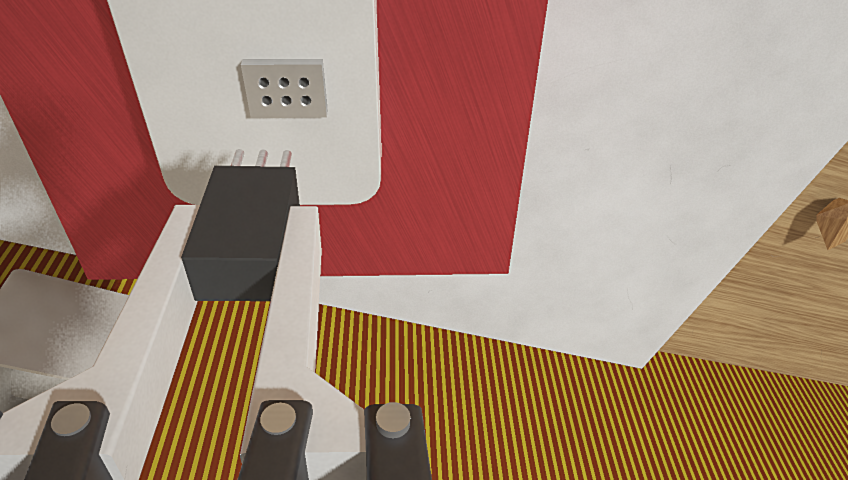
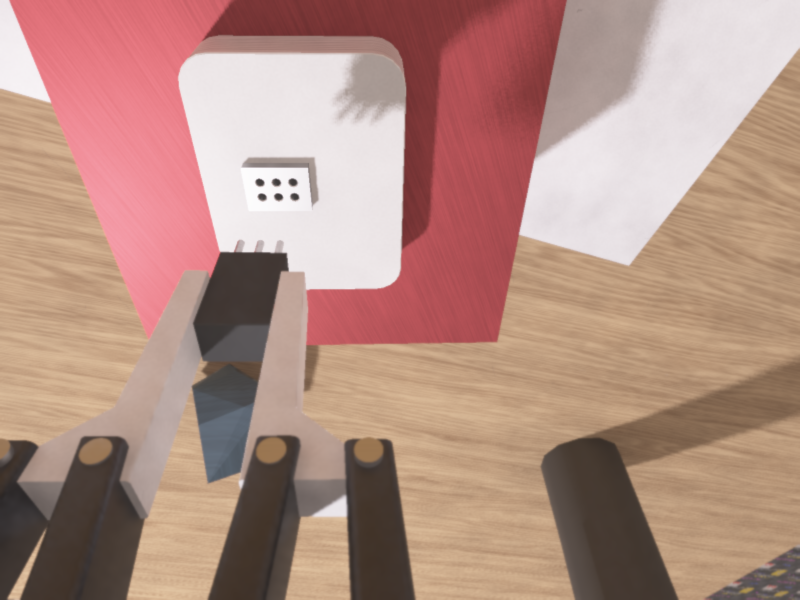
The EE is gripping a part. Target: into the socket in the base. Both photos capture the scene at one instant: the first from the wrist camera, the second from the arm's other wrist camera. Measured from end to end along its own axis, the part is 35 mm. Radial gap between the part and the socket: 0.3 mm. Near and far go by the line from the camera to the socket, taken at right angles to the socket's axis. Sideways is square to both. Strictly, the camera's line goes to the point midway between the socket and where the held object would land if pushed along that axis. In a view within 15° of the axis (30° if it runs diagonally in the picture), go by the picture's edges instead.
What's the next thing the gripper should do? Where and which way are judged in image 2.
It's lined up and straight, so push it straight in.
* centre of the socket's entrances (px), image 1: x=285, y=92
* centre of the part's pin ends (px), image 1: x=265, y=162
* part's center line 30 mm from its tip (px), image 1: x=239, y=259
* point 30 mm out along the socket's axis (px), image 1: x=267, y=156
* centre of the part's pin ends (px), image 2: x=261, y=251
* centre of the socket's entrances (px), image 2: x=277, y=190
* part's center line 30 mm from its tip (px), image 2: x=241, y=326
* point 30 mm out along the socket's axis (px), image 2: x=262, y=246
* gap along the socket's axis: 32.4 mm
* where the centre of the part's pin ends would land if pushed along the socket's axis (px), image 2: x=277, y=190
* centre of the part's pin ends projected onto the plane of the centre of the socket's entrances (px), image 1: x=284, y=92
